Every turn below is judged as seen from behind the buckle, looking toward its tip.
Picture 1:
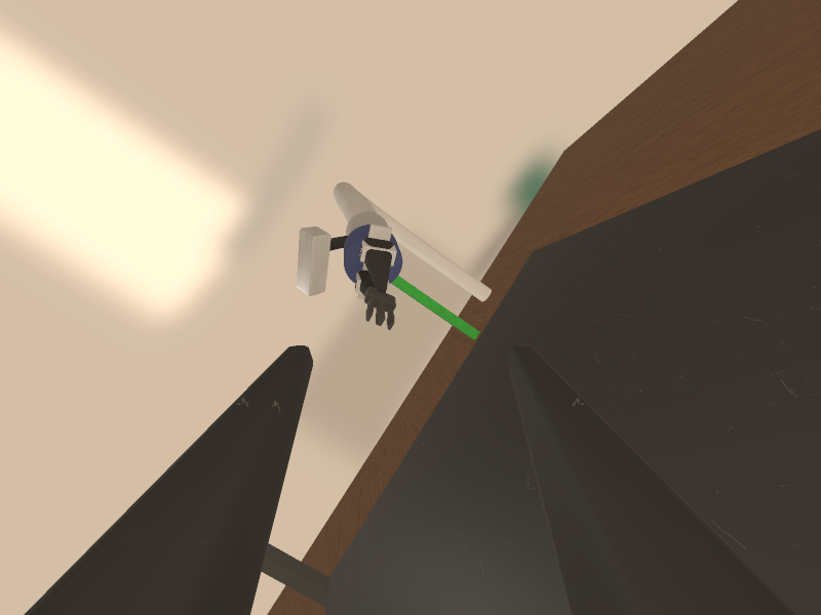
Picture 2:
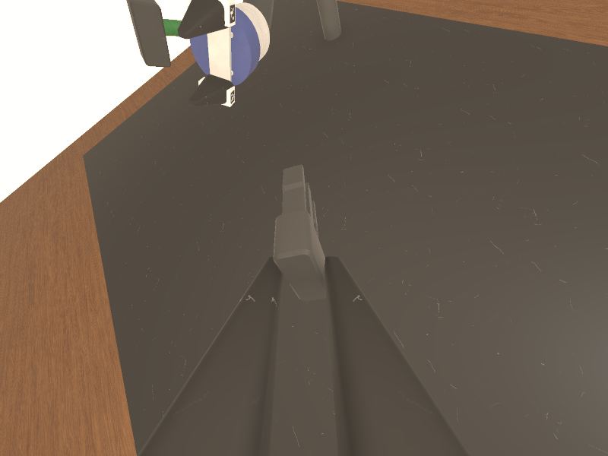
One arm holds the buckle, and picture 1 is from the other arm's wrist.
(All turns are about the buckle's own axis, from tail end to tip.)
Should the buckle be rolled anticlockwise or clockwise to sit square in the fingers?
clockwise

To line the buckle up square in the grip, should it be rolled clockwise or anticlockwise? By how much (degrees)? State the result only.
clockwise, 15.4°
